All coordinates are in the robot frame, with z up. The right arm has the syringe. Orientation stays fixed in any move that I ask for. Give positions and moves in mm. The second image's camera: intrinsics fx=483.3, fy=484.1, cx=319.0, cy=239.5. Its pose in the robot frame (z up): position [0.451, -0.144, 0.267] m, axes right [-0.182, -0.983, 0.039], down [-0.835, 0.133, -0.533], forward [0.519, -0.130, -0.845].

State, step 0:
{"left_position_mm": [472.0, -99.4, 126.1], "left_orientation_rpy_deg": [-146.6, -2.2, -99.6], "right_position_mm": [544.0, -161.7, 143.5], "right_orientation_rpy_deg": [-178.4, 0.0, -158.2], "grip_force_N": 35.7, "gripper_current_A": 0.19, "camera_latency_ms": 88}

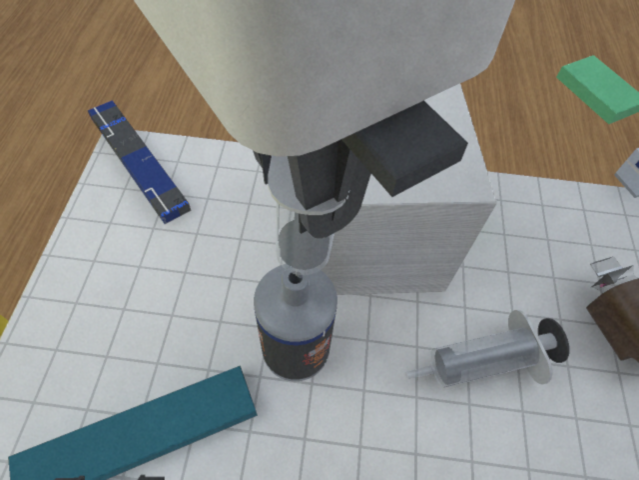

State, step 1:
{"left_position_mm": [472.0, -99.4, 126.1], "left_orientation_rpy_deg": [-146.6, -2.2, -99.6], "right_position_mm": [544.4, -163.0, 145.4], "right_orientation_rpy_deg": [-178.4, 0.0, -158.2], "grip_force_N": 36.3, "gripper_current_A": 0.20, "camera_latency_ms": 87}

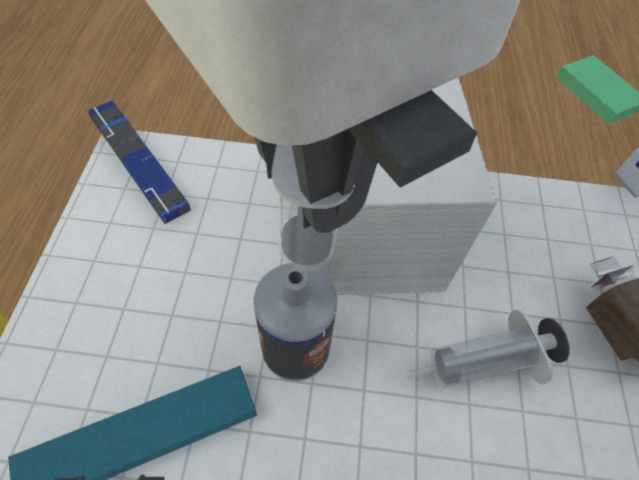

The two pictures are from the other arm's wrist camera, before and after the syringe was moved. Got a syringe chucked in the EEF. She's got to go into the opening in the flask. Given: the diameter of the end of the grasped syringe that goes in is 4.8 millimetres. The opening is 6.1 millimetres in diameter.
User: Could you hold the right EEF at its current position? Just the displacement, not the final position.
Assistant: [0.0, 0.0, 0.0]
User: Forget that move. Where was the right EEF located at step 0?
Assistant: [544.0, -161.7, 143.5]
